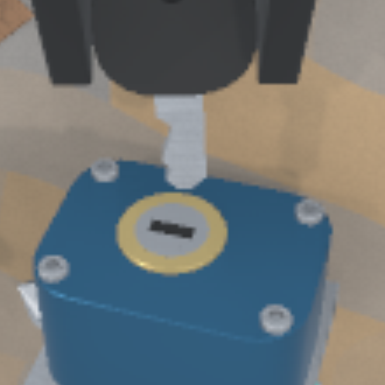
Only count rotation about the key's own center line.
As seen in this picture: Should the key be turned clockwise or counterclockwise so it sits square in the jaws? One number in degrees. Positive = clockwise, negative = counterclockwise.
0

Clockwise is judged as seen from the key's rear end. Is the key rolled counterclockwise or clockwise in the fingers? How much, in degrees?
0°

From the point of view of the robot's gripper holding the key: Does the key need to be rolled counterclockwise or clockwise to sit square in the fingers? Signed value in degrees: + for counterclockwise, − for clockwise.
0
